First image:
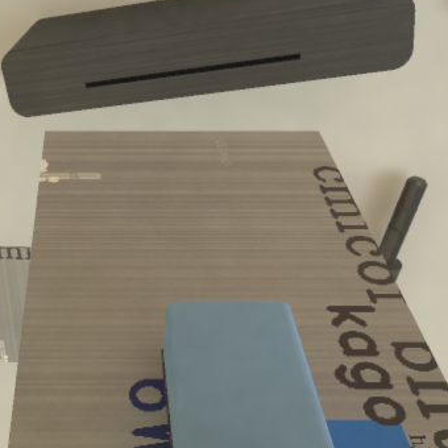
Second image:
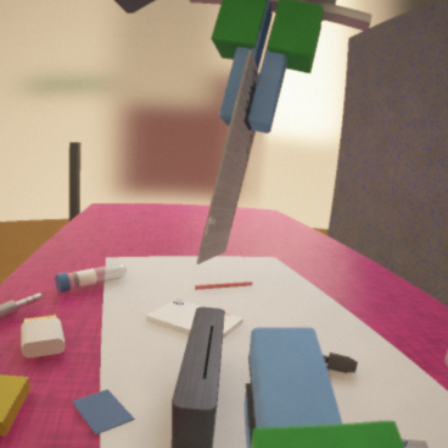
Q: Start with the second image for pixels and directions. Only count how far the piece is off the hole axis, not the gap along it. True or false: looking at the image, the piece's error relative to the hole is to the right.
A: False
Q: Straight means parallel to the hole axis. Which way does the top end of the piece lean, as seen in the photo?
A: Right
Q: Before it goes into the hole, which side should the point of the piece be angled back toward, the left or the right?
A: It should be angled back toward the right.
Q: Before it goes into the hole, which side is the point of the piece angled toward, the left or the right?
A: It's angled toward the left.
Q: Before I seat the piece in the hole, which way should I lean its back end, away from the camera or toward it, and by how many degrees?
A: Toward the camera, by 6 degrees.
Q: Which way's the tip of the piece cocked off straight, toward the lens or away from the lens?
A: Toward
